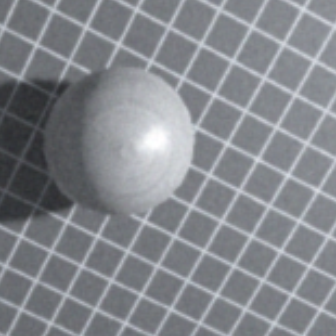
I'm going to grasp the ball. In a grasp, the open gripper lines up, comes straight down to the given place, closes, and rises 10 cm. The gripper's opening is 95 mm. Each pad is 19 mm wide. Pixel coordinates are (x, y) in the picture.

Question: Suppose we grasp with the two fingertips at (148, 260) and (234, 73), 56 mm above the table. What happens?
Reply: It slips out as the fingers close.
